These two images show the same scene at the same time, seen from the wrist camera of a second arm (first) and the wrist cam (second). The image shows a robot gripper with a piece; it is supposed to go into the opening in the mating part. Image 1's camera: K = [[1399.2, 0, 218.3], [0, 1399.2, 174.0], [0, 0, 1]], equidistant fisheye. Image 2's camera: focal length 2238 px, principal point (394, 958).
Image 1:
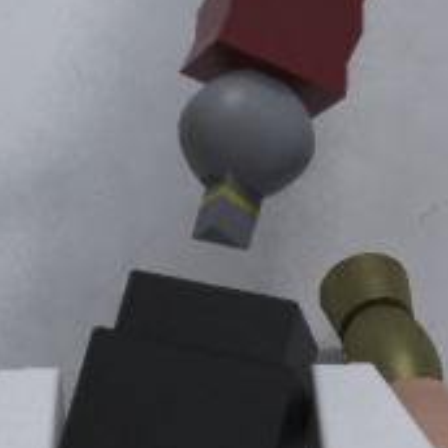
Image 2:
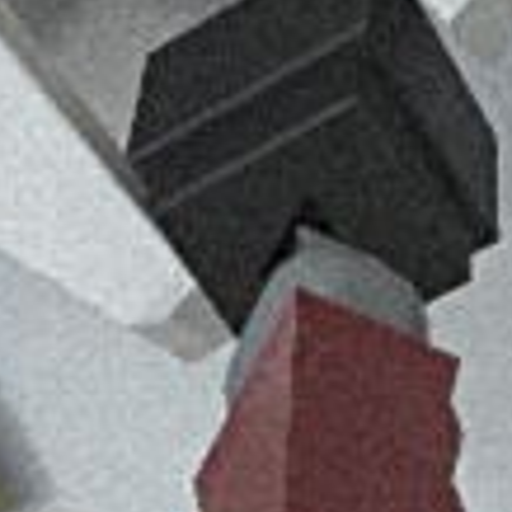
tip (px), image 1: (217, 238)
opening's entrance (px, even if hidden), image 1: (229, 307)
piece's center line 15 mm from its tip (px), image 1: (254, 108)
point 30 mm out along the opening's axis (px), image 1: (299, 44)
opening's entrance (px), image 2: (309, 249)
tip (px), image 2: (330, 264)
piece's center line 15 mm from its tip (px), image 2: (325, 393)
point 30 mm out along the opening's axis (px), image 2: (287, 501)
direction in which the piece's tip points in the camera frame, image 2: [0.00, -0.74, 0.67]
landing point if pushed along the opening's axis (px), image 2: (333, 216)
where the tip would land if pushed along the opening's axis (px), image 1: (200, 298)

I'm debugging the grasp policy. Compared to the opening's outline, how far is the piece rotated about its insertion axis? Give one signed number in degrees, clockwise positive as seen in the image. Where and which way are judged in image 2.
-33°

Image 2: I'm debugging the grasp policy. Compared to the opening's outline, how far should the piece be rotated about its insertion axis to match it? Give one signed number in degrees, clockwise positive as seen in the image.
33°

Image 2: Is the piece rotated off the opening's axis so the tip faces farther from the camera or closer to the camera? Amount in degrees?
2 deg closer

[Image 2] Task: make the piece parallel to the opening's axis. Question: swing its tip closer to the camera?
no

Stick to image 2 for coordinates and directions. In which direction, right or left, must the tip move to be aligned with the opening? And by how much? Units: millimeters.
1.5 mm left

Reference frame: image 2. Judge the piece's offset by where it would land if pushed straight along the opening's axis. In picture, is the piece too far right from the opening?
Yes

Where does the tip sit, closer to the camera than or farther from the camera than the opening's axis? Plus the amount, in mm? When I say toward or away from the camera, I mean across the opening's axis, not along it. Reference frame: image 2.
2.7 mm closer

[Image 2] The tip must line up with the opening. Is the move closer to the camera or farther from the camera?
farther

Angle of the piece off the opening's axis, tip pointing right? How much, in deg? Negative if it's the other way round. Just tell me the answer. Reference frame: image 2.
-1

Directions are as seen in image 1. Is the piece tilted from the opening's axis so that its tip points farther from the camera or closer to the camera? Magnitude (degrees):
2 deg closer
